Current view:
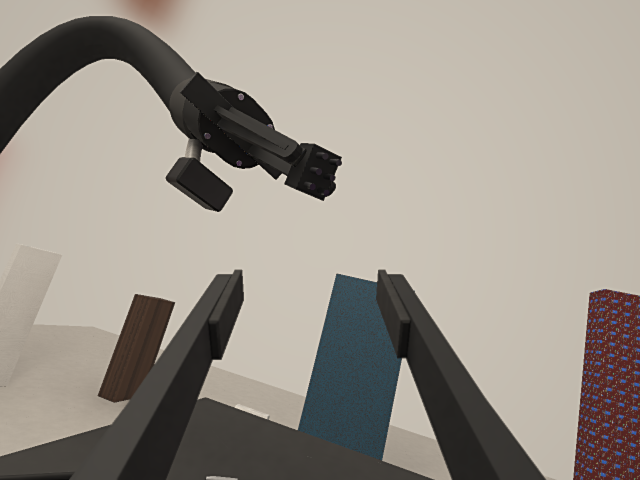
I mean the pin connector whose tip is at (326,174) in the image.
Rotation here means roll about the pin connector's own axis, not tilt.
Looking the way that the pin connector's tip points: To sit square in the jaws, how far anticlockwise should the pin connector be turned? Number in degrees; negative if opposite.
18
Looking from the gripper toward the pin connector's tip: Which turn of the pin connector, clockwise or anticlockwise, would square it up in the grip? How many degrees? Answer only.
anticlockwise, 18 deg
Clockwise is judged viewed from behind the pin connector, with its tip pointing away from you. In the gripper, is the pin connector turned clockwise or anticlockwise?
clockwise
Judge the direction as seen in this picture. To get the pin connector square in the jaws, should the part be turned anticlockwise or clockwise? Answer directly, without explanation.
clockwise
